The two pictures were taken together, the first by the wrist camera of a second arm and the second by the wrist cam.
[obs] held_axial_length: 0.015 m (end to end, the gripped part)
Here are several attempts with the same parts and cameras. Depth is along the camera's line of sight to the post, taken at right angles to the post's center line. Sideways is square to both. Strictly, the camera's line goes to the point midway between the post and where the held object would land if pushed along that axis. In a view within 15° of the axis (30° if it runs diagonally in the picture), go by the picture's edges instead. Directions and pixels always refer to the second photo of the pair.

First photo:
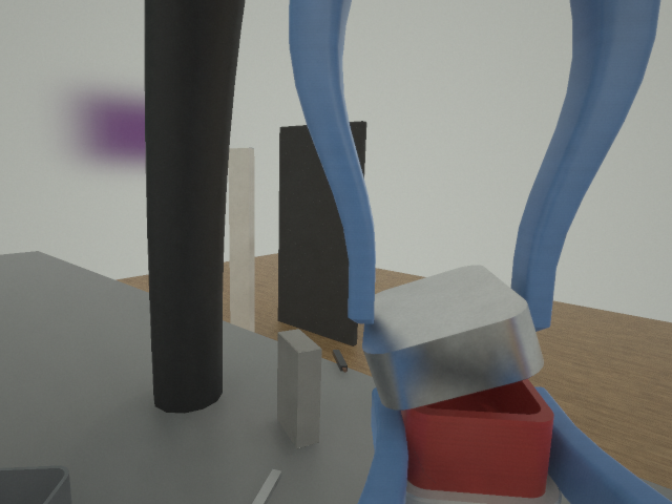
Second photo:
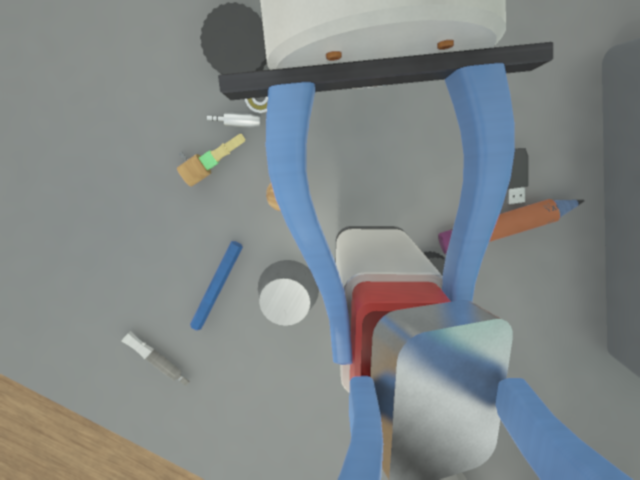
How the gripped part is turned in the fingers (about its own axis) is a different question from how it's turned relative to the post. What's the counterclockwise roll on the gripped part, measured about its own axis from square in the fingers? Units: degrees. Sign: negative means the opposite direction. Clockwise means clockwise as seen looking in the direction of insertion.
0.0
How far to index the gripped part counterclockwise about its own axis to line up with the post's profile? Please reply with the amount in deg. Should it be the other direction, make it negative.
0.2
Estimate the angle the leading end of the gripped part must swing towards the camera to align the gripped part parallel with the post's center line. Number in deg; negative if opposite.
-7.7
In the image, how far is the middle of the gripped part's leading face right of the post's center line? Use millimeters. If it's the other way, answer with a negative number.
4.8
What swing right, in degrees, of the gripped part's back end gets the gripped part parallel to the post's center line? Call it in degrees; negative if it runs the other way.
-18.2
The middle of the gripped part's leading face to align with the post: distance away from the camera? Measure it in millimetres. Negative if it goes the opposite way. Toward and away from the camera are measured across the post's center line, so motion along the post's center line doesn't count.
-2.1
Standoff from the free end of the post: 6.9 mm

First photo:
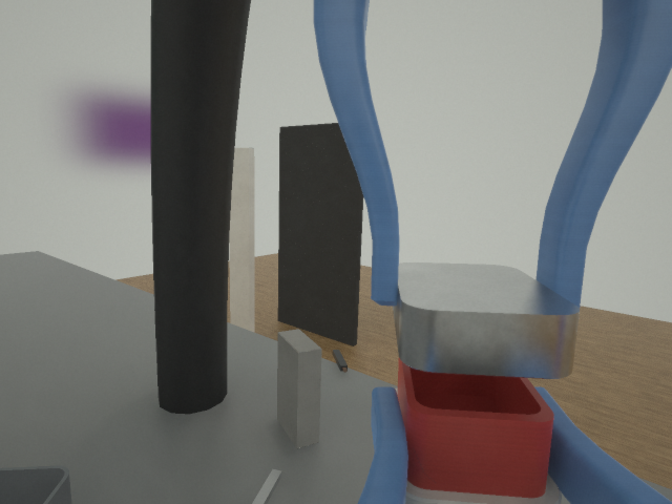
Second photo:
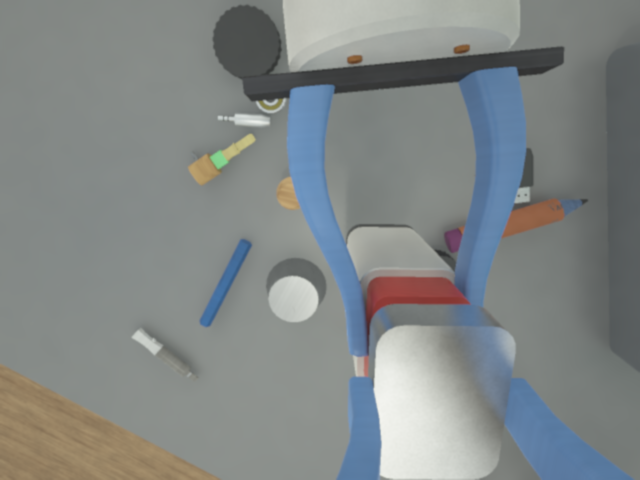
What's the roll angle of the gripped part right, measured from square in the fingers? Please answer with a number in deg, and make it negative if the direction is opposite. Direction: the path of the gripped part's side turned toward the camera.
0.0
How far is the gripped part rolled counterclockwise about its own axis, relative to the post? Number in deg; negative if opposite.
0.0
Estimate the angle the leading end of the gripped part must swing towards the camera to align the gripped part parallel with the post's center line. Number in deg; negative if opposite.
0.0
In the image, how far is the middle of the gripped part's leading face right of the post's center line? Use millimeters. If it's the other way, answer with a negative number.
0.0
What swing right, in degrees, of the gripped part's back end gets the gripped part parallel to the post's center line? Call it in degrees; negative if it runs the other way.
0.0
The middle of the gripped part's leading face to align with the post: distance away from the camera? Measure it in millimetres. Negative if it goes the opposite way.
0.0
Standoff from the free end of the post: 12.0 mm

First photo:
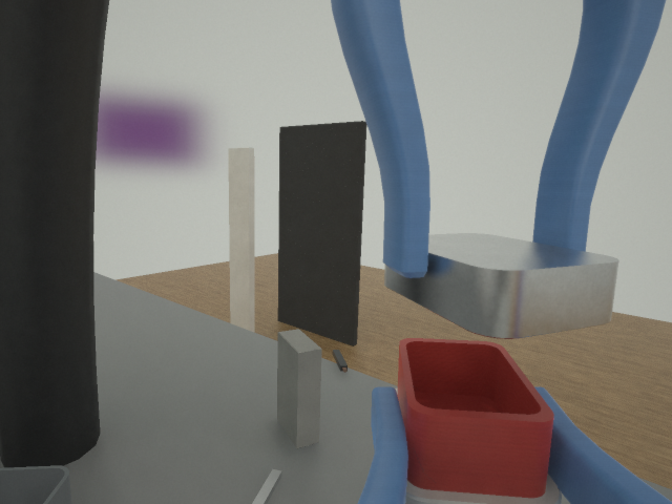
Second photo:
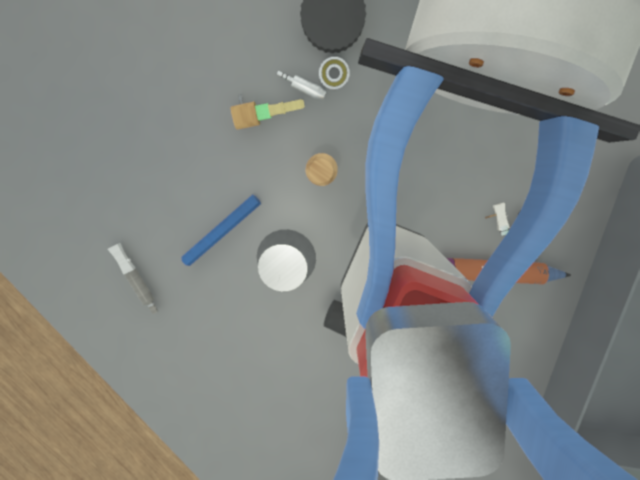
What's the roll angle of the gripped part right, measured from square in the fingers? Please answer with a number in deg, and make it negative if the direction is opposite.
-4.7
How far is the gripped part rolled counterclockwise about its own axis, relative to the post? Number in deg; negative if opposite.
25.9
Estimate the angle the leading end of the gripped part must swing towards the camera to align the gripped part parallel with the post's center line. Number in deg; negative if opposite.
-0.1
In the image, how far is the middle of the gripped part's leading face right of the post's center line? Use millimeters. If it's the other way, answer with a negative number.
-2.5
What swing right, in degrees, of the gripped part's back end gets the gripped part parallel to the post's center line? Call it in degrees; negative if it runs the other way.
-0.1
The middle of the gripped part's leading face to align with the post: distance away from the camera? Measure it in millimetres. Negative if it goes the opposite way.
2.8
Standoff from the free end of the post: 22.4 mm

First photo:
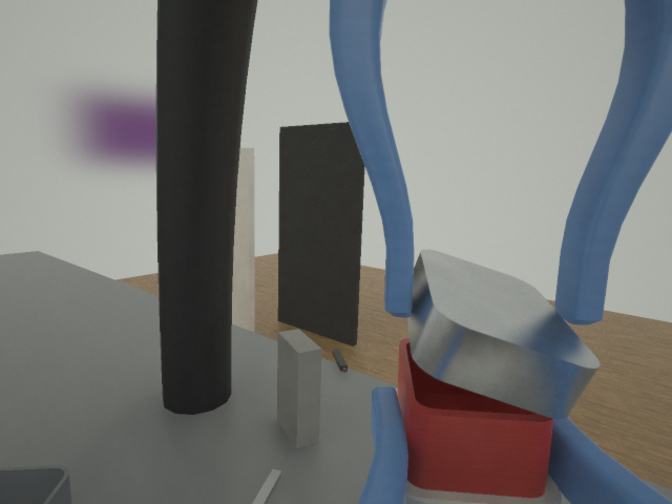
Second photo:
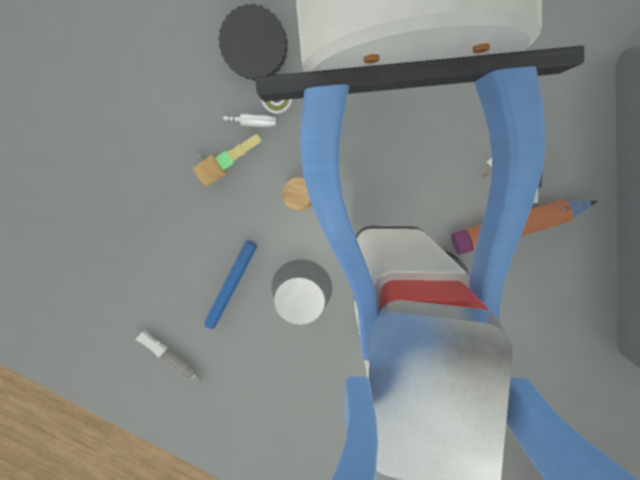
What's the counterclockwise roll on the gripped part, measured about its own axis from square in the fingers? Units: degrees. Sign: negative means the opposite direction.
-1.3
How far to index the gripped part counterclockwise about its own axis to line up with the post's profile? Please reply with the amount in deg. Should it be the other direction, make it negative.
0.0
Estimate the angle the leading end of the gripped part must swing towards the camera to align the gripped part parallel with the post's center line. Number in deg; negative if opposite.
15.5
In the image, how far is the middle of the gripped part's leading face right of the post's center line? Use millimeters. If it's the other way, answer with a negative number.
-2.6
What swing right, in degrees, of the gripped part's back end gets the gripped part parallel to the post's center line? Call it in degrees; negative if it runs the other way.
11.8
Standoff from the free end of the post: 9.5 mm

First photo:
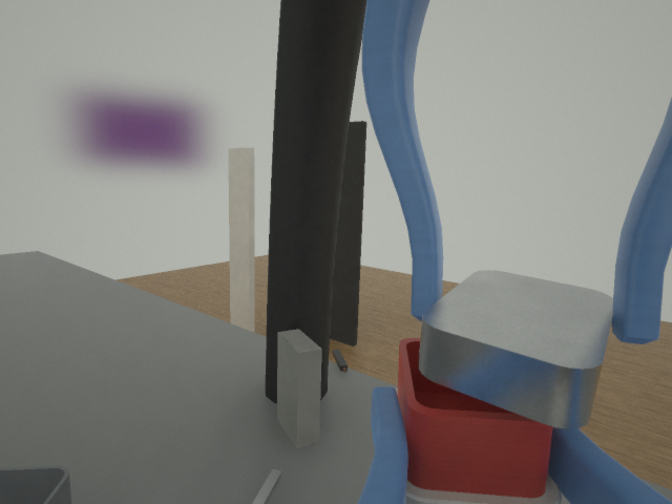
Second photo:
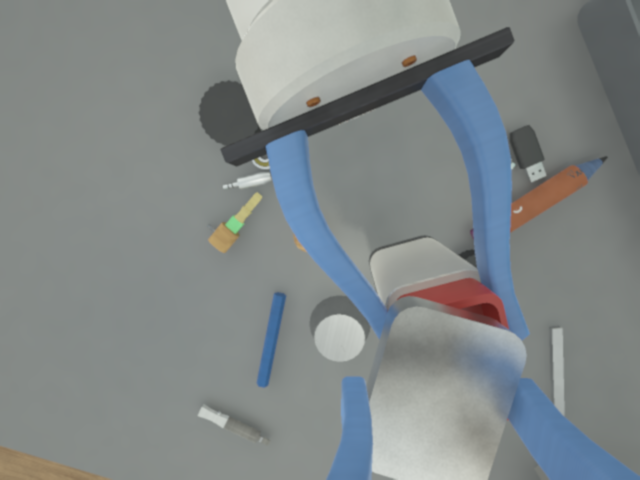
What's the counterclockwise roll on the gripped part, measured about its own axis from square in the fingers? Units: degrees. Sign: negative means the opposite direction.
-14.4
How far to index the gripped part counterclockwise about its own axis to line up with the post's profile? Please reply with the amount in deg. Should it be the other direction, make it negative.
30.8
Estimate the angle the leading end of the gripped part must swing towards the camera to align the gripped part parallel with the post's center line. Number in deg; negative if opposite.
6.5
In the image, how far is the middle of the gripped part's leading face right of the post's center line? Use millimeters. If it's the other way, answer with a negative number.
-13.3
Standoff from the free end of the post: 6.6 mm
